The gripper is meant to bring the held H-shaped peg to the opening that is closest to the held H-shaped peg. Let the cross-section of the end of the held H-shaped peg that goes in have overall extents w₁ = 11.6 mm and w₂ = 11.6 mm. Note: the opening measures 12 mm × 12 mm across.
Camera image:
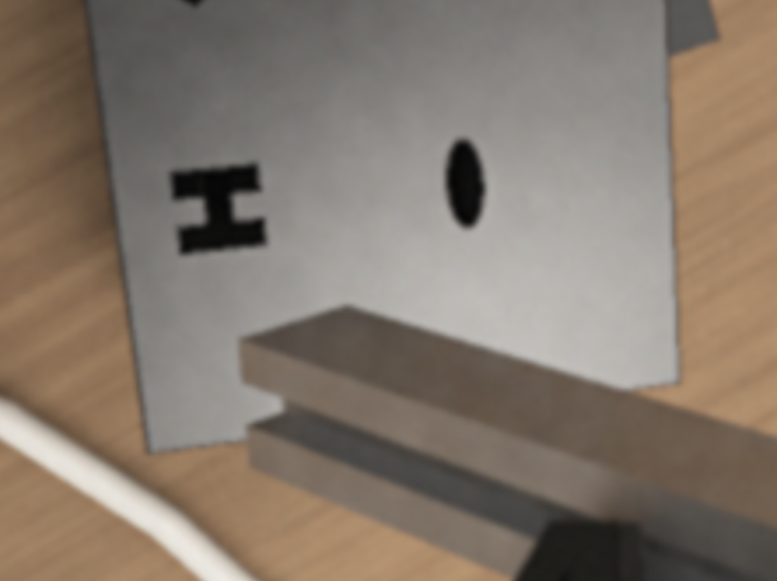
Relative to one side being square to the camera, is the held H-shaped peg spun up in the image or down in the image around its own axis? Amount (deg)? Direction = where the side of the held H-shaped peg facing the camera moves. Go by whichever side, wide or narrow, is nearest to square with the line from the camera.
32° down
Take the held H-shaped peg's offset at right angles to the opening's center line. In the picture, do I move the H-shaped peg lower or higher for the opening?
Move it lower in the picture.
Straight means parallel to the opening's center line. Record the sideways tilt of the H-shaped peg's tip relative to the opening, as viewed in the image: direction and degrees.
Left, 34°
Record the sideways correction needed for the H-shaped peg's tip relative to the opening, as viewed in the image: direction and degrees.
Right, 34°
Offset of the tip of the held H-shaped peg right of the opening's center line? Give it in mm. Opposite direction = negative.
5
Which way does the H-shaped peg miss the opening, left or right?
right
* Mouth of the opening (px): [219, 209]
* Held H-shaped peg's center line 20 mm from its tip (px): [456, 441]
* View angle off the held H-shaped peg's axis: 41°
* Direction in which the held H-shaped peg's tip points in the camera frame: [-0.75, -0.19, 0.63]
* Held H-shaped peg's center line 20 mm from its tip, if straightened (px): [316, 474]
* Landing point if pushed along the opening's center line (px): [254, 155]
